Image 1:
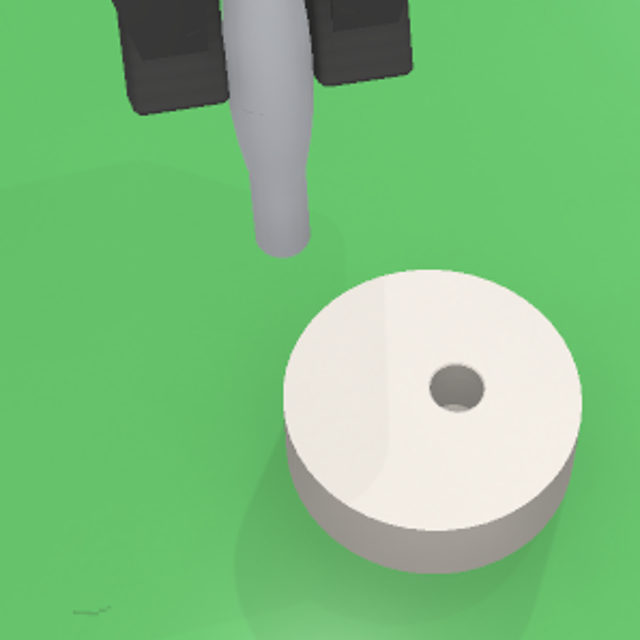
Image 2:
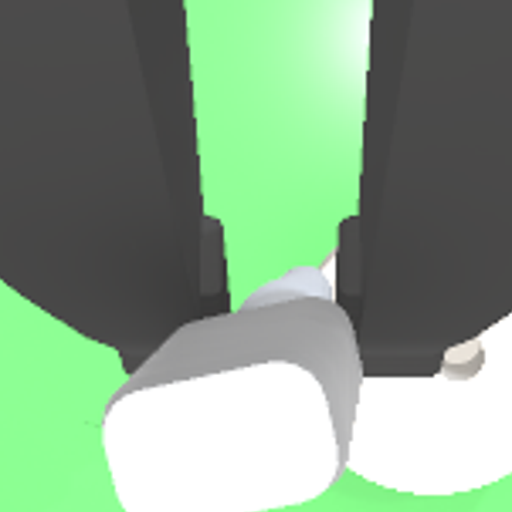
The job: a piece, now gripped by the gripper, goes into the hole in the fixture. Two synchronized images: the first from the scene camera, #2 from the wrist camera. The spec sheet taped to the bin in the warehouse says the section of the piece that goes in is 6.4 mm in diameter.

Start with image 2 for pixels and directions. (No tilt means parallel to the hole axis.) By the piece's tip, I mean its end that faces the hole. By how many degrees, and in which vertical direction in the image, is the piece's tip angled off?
4° down
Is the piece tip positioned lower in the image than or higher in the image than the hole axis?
Higher
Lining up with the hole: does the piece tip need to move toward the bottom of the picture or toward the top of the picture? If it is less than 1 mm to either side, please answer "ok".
Down
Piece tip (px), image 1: [283, 237]
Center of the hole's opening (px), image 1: [456, 387]
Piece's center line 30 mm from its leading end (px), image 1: [268, 68]
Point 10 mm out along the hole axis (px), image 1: [459, 346]
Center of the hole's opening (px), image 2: [459, 357]
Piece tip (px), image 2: [304, 293]
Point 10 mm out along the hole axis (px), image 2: [461, 376]
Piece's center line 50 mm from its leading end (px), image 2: [262, 370]
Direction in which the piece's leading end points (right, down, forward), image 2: [0.08, -0.22, 0.97]
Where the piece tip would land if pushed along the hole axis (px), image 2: [316, 260]
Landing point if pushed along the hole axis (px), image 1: [289, 333]
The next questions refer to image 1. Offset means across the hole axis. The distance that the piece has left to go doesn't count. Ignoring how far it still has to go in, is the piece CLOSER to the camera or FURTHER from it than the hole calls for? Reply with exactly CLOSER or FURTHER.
FURTHER
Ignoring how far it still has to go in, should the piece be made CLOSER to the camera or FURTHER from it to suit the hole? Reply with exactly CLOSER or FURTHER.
CLOSER
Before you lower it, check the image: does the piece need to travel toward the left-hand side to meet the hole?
No
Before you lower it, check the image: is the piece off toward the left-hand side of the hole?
Yes
